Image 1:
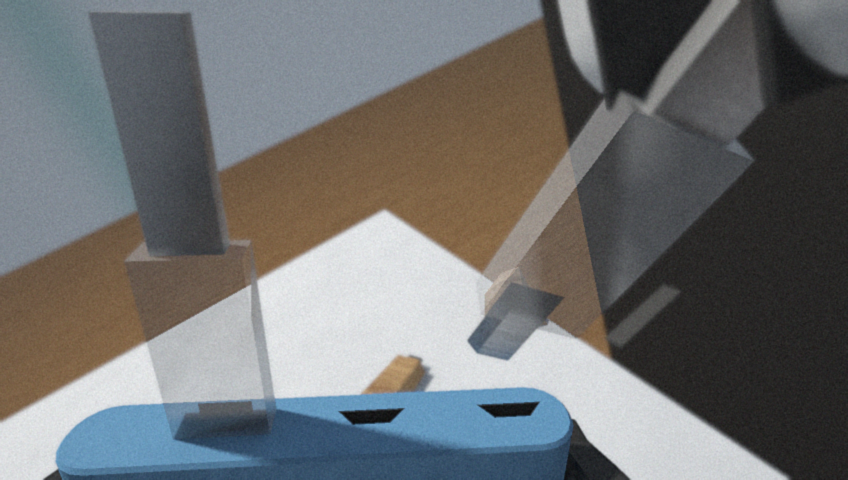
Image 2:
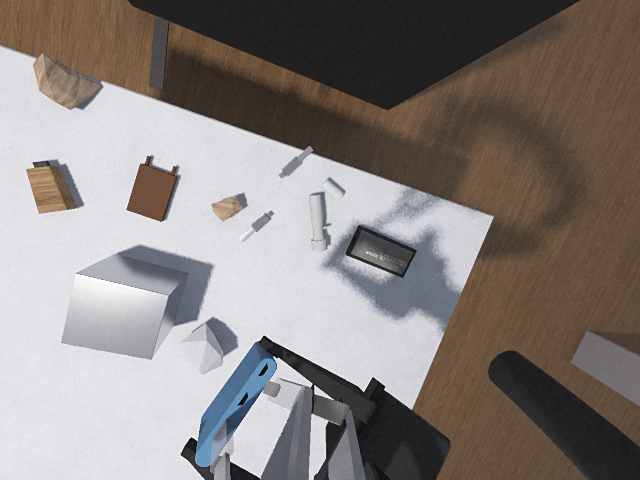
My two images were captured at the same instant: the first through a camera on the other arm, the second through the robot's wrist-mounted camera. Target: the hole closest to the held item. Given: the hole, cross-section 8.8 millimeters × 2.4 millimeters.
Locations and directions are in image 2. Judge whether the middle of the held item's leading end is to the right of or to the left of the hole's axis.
Left

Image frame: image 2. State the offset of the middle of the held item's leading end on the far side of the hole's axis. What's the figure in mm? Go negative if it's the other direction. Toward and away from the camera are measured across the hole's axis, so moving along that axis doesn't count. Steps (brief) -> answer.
Image 2: tip at [265, 387], hole at [264, 370]
Image 1: tip at [491, 352], hole at [510, 409]
Let g be the gap along the axis, d the offset away from image 2's camera, and s the offset to the right in image 2
s ≈ -2.0 mm
In image 2 it looks 8.6 mm out along the axis: 0.37 g + 0.93 d + 0.01 s = 8.6
In image 1 it looks 6.4 mm out along the axis: 0.73 g - 0.66 d - 0.18 s = 6.4
Solving: g = 12.2 mm, d = 4.4 mm
Final answer: 4.4

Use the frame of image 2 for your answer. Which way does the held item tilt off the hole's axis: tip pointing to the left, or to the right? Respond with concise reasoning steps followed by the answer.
Tip at [265, 387]
50 mm back along its center line: [328, 409]
If it were straight, that would be at [283, 439]
The difference has a component of 54.4 px to the right
At about 2.42 px/mm, that's 54.4 / 2.42 = 22.5 mm
Its rear end leans asin(22.5 / 50) = 27° that way, so its tip points to the left
Final answer: Left
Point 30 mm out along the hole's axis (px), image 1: [532, 214]
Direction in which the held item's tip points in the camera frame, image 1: [-0.38, 0.69, 0.62]
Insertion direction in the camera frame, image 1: [-0.01, 0.90, 0.43]
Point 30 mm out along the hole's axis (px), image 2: [271, 391]
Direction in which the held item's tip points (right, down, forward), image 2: [-0.71, 0.16, 0.69]
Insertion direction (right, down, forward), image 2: [-0.33, 0.08, 0.94]
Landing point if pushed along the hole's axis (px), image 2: [263, 378]
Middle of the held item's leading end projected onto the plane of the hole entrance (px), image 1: [485, 424]
